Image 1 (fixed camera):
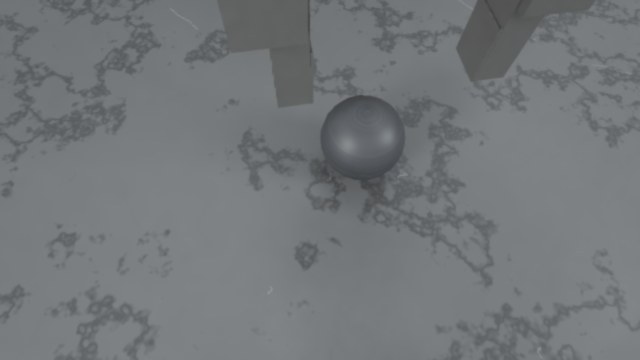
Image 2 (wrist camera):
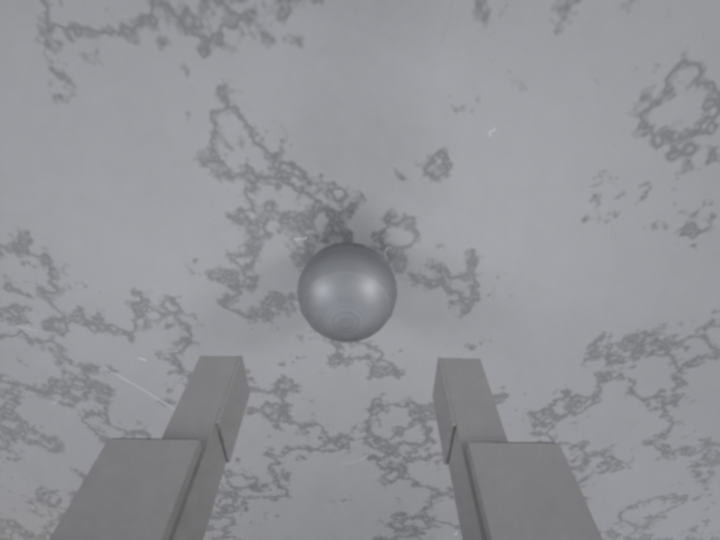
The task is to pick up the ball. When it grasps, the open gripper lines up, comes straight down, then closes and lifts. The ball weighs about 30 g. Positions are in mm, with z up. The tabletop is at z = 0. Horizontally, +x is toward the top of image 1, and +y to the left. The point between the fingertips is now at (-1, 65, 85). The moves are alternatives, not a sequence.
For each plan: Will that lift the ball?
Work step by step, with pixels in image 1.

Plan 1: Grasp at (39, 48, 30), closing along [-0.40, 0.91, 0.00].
Open fingertips: (346, 103) and (441, 69)
Their height above the table: 30 mm
Way in: a finger hits the ball at (354, 101).
Answer: No

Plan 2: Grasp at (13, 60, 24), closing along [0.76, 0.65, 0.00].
Open fingertips: (337, 97) and (415, 169)
Their height above the table: 24 mm
Way in: clear.
The fingers overlap it by 22 mm from their tips.
Width at the pads: 45 mm
Once gripped, the pads press on it about 10° from head-on.
Weight: about 30 g
Center of mass: (362, 138), 8 mm horizontally from the middle of where it's gripped
The pads can hold that.
Answer: Yes
